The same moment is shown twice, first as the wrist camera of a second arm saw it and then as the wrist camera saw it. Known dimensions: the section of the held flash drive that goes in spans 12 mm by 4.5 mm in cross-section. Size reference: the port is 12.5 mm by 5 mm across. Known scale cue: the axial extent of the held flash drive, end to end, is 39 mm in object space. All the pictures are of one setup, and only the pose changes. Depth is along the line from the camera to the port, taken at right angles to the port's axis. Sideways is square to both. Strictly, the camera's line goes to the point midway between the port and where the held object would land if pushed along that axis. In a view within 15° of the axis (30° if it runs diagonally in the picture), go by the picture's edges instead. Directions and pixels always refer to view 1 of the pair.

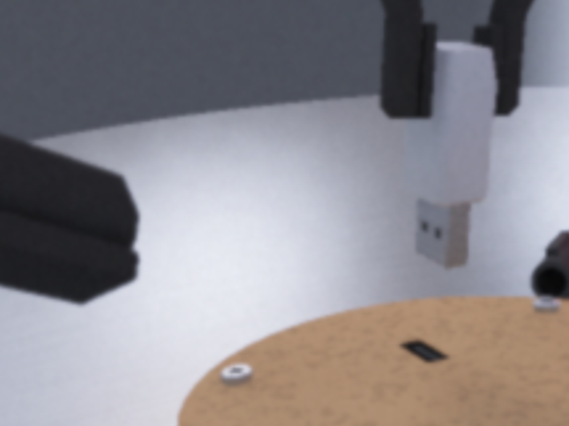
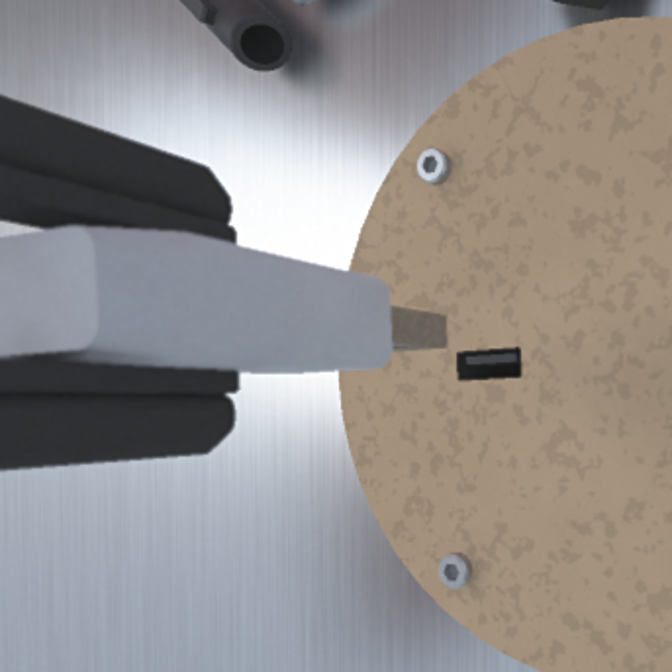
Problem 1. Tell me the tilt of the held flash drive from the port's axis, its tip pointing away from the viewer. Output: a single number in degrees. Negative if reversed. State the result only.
+3
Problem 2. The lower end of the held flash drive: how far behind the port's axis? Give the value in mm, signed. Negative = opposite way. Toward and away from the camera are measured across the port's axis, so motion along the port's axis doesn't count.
+1.8
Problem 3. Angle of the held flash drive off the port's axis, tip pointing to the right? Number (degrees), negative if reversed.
-2
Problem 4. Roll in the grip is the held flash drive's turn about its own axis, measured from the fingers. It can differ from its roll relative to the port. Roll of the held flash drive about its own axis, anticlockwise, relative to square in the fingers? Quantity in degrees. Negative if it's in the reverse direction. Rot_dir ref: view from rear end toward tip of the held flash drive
0
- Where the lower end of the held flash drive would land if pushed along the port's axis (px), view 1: (440, 347)

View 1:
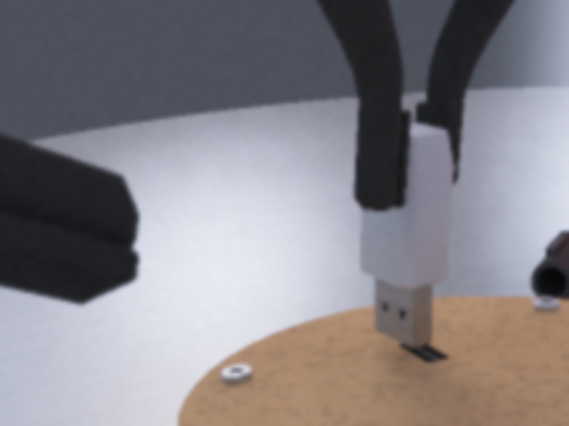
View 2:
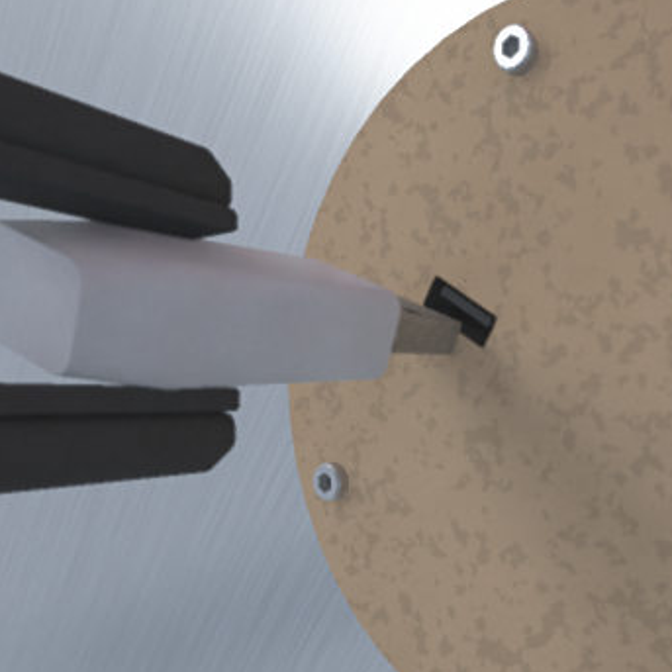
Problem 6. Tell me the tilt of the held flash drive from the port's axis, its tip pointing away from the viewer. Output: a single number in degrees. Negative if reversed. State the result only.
+3
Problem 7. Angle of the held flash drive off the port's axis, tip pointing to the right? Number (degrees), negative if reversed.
-1
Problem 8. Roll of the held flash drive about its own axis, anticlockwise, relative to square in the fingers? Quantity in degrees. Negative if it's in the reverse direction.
-24
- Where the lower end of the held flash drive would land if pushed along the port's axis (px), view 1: (403, 351)

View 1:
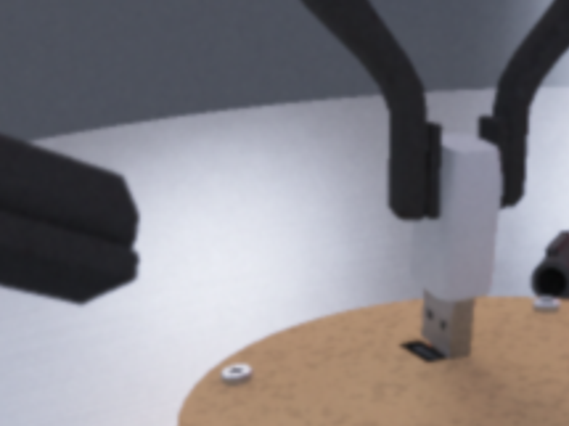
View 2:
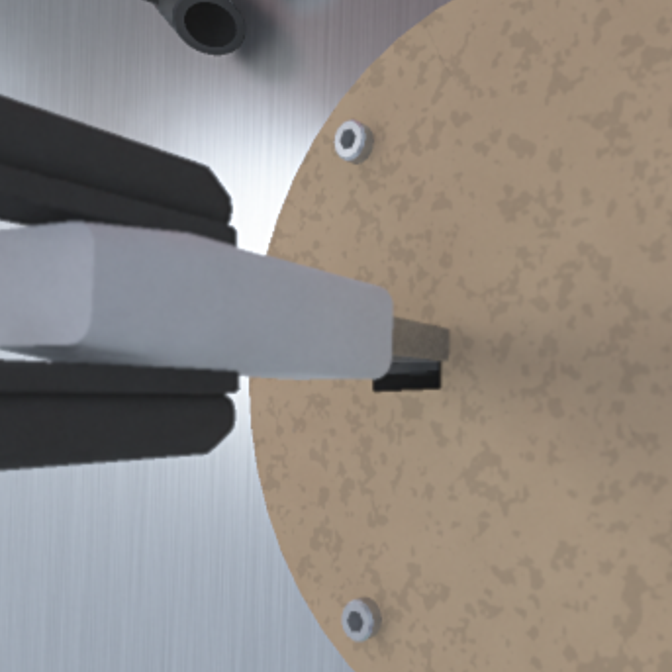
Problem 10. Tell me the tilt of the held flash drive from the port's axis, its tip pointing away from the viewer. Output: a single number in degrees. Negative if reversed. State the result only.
+4
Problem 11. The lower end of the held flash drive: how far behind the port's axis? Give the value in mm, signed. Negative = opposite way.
0.0
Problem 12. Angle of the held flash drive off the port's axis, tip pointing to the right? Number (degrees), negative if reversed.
-4
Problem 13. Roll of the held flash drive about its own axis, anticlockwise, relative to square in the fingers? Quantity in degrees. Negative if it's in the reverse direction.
-2
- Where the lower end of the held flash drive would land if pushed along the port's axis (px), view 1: (445, 350)

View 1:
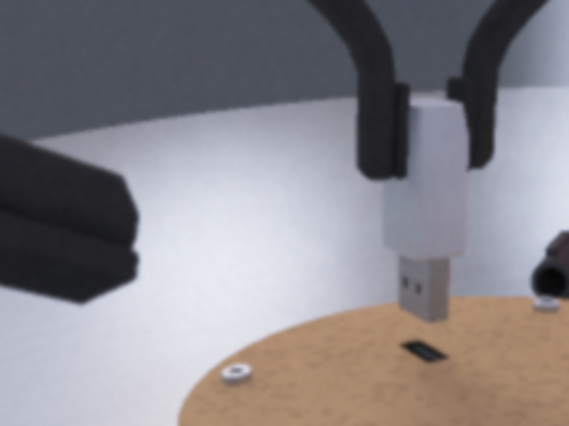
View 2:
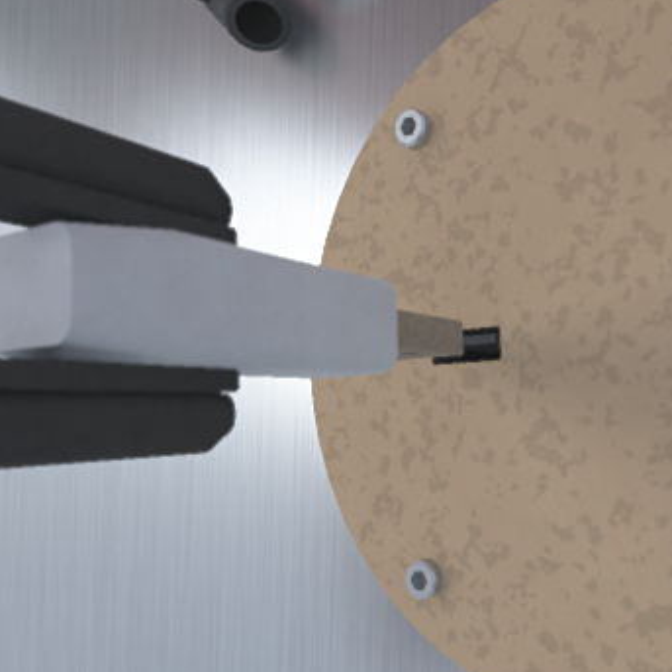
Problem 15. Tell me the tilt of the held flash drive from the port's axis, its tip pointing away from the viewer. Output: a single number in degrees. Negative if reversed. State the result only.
0
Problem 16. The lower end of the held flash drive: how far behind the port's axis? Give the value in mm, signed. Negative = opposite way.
0.0
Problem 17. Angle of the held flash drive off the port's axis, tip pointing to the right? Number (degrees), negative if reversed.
0
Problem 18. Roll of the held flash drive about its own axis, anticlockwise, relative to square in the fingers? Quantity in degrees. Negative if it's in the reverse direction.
0
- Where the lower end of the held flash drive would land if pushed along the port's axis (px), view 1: (423, 351)

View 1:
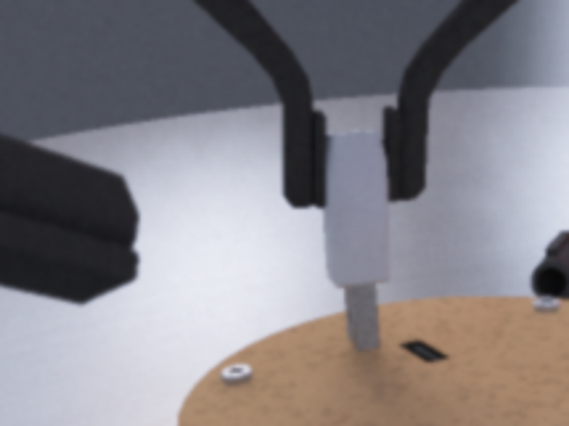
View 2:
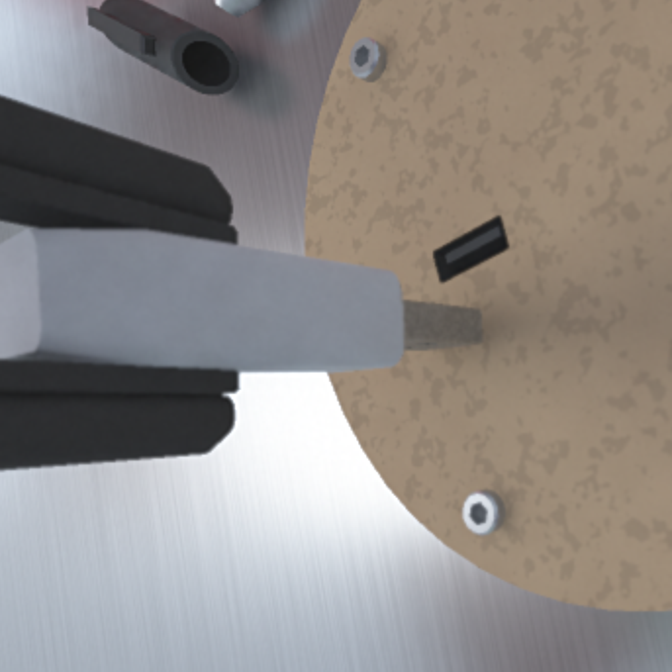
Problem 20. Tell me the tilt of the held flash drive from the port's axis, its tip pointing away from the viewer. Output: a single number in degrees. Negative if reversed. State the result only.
-7
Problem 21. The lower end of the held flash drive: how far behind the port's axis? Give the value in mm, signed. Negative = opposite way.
-0.6
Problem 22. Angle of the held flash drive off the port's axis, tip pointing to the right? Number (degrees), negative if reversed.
+3
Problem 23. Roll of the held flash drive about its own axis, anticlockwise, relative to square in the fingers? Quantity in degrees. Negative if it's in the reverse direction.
0
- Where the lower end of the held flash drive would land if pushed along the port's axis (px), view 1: (364, 355)

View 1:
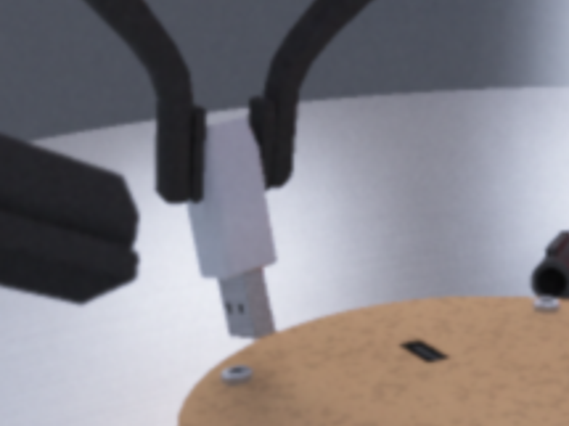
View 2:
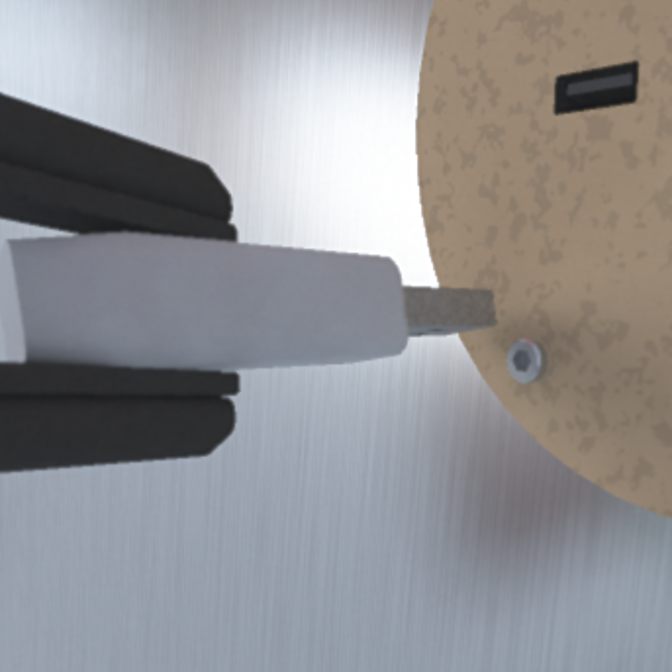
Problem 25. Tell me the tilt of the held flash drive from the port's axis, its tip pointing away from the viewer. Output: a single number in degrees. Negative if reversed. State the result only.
-8
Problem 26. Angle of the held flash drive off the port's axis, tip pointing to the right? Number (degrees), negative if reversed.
+9
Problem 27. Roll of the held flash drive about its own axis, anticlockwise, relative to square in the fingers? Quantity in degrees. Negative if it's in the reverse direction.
0
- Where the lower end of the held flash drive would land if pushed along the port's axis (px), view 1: (254, 363)
